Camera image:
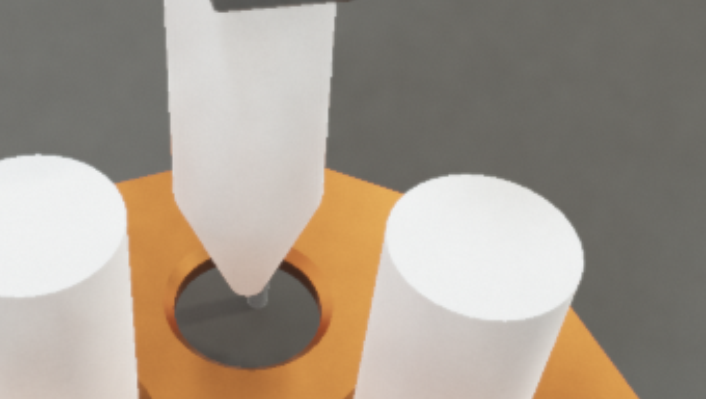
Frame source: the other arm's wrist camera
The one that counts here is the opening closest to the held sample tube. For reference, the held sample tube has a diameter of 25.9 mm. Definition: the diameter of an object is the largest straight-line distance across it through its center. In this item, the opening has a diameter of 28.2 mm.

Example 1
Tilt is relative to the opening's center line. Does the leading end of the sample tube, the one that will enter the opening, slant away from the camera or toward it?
toward
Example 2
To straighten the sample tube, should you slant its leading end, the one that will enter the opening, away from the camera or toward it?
away
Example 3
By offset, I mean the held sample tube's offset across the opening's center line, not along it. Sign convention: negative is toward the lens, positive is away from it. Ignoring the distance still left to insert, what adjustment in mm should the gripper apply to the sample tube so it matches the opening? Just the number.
-1.3
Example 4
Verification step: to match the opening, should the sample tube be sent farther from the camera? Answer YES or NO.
NO
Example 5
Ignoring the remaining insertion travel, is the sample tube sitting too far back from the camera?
Yes.
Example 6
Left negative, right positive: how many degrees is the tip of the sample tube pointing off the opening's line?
2°
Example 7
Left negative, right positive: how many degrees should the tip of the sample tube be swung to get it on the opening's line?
-2°
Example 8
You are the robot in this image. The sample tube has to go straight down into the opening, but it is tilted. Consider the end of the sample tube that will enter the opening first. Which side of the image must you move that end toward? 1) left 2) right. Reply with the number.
1
